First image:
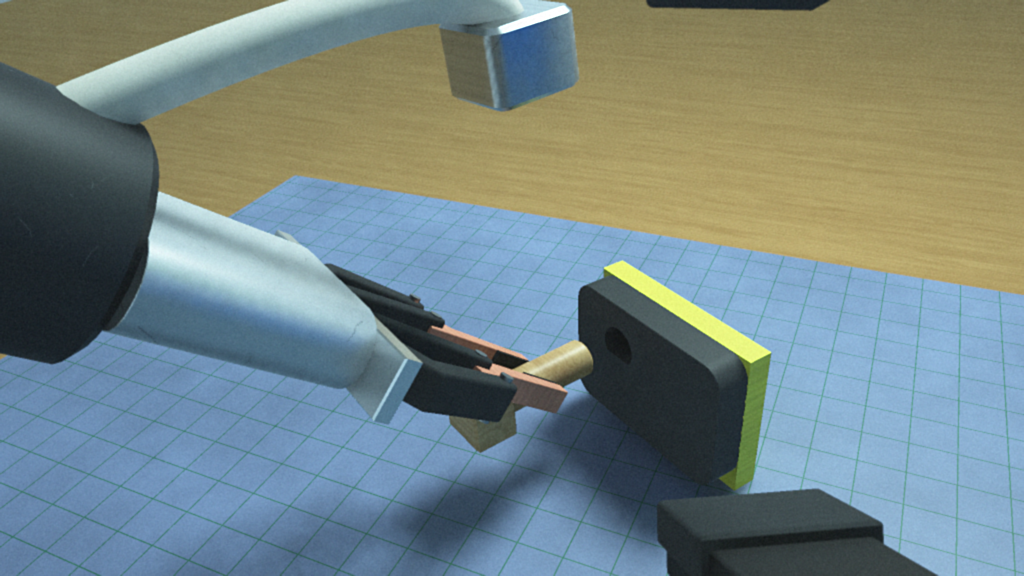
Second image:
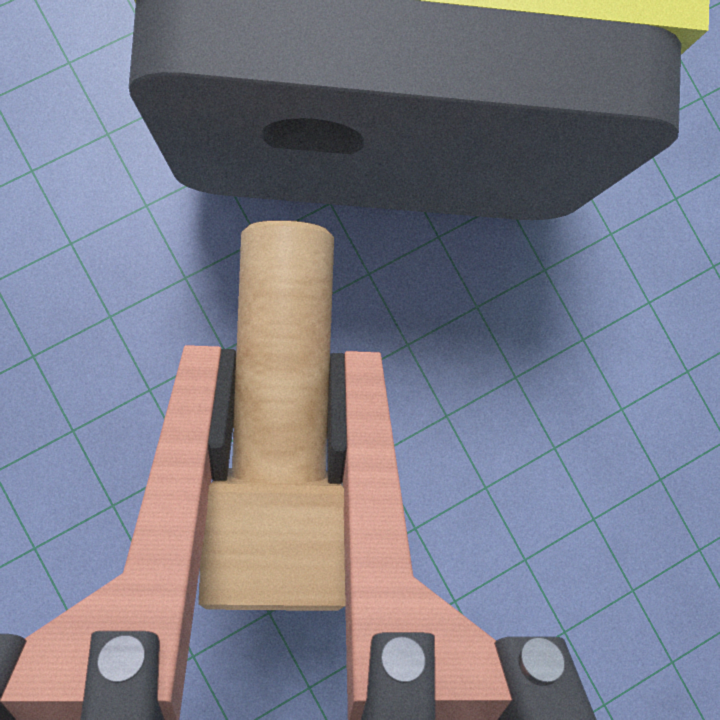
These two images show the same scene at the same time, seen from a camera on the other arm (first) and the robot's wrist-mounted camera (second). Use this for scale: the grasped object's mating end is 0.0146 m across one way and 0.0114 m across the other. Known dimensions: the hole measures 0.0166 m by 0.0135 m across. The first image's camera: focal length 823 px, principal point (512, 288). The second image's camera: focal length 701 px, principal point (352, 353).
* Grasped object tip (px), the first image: (582, 356)
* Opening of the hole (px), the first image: (618, 346)
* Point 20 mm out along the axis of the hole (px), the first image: (577, 365)
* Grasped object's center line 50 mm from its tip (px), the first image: (474, 410)
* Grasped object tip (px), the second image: (288, 230)
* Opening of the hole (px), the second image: (313, 139)
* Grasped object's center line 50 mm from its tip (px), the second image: (276, 551)
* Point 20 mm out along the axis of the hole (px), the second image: (304, 263)
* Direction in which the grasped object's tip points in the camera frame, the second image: [0.03, -1.00, 0.05]
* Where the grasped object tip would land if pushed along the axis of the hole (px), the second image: (294, 137)
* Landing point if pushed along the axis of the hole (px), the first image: (613, 343)
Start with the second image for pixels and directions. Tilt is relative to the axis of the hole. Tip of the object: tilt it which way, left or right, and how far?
2° to the right
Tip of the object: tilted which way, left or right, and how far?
2° to the left
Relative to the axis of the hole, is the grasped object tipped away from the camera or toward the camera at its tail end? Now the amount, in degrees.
Away, 1°
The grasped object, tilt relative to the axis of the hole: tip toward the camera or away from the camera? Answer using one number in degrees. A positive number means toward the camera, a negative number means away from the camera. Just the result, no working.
1
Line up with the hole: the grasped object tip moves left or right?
Right
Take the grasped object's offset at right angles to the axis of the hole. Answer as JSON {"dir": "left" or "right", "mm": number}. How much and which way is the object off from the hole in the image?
{"dir": "left", "mm": 3}
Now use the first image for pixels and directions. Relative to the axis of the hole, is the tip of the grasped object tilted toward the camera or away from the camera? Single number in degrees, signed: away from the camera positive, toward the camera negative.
0
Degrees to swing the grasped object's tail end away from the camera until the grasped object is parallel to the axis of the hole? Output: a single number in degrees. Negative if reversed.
0
